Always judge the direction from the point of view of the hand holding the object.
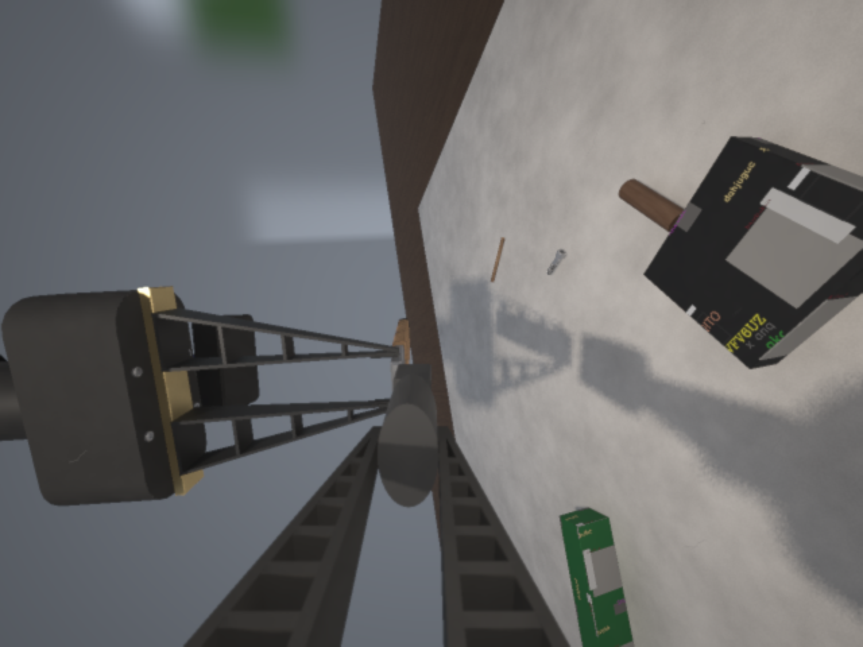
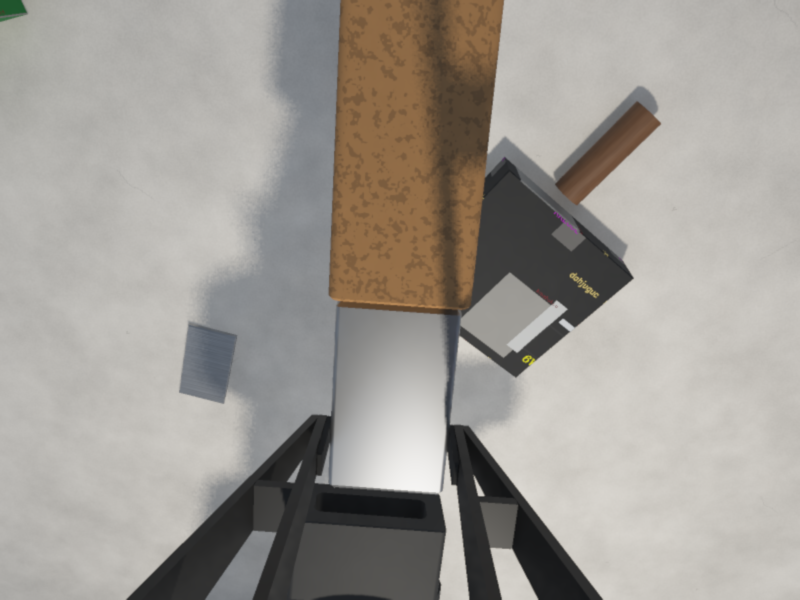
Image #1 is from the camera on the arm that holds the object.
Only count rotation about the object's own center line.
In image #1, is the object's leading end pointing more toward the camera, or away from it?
Away
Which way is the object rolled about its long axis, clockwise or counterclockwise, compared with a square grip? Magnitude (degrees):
0°
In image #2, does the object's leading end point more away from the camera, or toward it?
Toward
